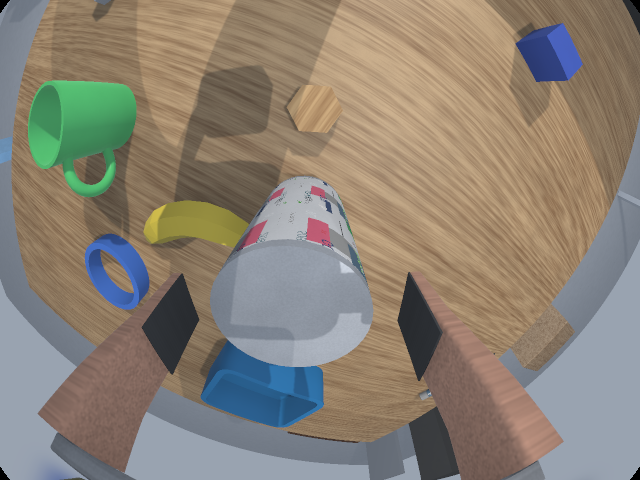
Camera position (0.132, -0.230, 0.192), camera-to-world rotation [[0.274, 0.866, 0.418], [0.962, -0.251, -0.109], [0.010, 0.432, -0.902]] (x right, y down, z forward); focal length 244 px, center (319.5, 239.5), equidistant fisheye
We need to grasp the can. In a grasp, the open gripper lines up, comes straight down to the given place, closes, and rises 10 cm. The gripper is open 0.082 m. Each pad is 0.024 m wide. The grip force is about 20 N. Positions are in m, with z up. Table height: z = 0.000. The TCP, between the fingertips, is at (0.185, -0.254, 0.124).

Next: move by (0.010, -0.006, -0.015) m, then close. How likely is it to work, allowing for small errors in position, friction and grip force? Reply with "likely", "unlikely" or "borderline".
likely
